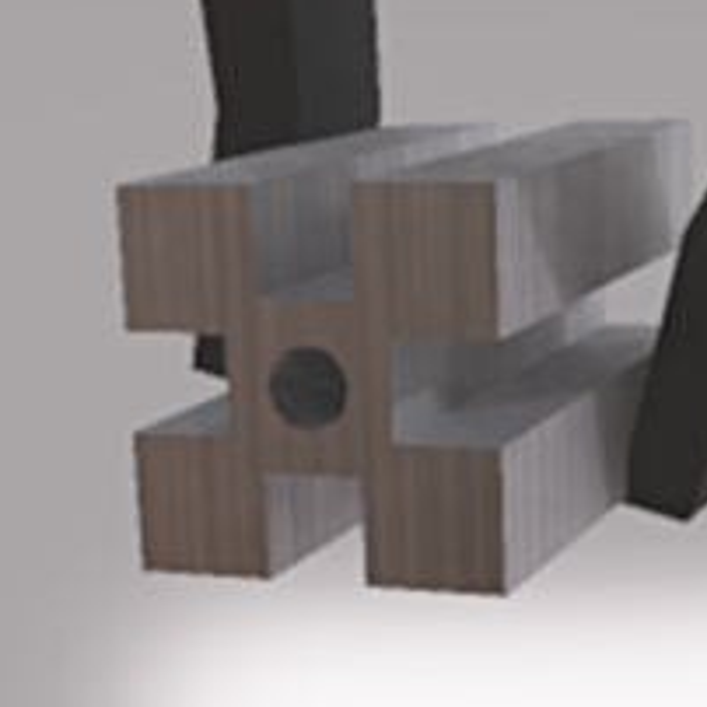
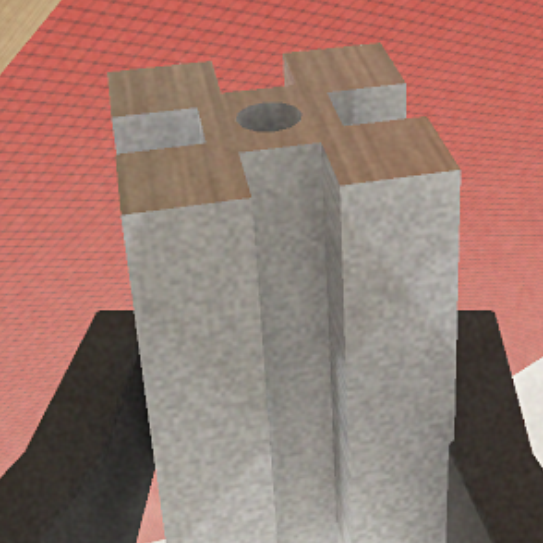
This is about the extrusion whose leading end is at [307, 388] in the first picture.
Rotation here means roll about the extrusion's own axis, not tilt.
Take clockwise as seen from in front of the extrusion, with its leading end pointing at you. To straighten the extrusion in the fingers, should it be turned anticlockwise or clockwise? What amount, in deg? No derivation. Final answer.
Clockwise, 14°

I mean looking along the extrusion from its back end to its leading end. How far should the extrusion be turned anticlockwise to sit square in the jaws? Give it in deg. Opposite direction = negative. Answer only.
+14

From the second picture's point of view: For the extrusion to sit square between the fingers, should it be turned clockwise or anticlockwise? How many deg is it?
Clockwise, 14°

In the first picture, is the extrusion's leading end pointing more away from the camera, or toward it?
Toward

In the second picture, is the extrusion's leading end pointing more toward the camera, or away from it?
Toward

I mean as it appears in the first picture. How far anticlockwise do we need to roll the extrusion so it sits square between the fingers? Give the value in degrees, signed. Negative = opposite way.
-14
